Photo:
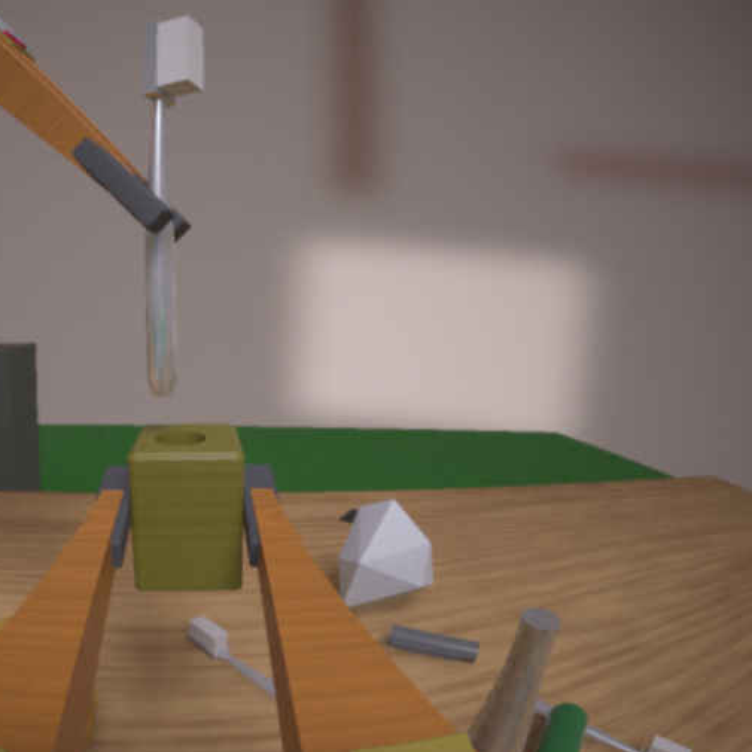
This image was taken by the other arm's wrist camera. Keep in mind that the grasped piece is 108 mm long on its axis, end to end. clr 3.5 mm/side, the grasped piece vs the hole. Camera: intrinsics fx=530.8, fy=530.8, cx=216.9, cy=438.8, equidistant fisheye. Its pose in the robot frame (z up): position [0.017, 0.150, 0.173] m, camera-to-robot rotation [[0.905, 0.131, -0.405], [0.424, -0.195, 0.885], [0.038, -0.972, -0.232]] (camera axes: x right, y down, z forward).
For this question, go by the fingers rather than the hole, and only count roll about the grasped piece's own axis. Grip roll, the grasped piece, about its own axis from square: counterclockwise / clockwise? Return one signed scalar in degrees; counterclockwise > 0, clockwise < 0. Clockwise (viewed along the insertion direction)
-14
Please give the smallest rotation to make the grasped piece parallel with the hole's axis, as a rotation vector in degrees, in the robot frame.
[0, 1, 0]
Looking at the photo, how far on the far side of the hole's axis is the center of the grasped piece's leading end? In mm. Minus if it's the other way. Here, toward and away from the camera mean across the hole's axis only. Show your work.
Leading end at (162, 395), hole at (180, 438)
Gap along the axis ≈ 11.6 mm
Pushed straight in, it lands at (163, 437)
Its miss has a component of 1.5 px away from the camera
Scale that way ≈ 0.82 px/mm
Offset = 1.5 / 0.82 = 1.8 mm
Answer: +1.8
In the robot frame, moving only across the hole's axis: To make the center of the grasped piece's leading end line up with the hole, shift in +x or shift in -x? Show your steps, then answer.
Move right ≈ 4.6 mm, along [0.86, 0.50, 0.04]
Move away from the camera ≈ -1.8 mm, along [-0.50, 0.86, -0.01]
x: 4.6 × 0.86 + -1.8 × -0.5 = 4.9 mm
Answer: +x
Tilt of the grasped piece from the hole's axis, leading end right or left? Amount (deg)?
0 deg
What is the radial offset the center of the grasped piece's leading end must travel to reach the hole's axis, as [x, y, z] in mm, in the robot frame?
[4.9, 0.7, 0.2]
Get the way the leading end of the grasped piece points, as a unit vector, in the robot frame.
[0.05, 0.01, -1.00]
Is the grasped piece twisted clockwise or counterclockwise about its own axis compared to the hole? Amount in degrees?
Clockwise, 26 deg
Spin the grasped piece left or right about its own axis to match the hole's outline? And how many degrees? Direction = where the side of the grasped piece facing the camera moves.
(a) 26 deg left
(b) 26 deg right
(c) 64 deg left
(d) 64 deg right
b
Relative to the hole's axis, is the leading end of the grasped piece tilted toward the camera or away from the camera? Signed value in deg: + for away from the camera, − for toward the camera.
0
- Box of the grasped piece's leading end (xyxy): [154, 393, 171, 396]
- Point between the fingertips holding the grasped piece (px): (171, 227)
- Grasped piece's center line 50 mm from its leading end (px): (159, 210)
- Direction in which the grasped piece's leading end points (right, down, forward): [0.01, 0.97, 0.22]
